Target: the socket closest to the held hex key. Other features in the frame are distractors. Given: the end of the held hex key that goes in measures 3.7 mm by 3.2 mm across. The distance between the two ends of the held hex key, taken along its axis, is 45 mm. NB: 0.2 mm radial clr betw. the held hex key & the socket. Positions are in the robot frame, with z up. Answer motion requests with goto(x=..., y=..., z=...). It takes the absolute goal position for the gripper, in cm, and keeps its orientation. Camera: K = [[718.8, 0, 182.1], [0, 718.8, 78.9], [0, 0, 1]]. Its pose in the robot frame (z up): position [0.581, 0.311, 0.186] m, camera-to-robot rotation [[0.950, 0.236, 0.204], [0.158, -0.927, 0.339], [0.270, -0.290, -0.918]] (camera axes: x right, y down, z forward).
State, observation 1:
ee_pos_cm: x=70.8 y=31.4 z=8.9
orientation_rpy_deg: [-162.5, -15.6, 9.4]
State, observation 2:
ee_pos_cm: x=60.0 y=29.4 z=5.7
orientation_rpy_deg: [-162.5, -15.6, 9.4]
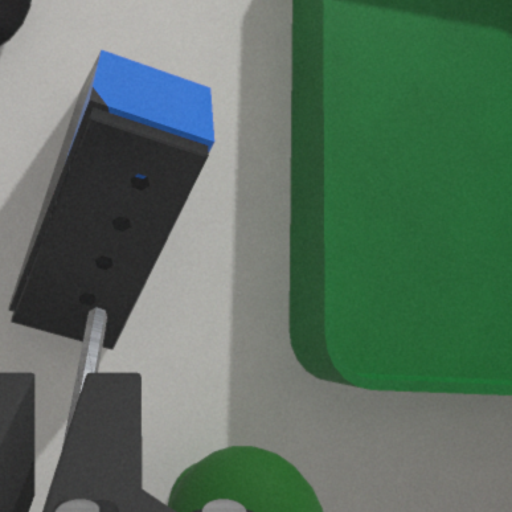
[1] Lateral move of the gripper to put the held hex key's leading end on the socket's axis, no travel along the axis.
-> goto(x=60.0, y=29.3, z=5.6)
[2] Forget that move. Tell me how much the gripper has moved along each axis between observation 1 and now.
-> x=-10.8 y=-2.0 z=-3.2
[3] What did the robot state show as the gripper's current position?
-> x=60.0 y=29.4 z=5.7
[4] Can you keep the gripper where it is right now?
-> goto(x=60.0, y=29.4, z=5.7)
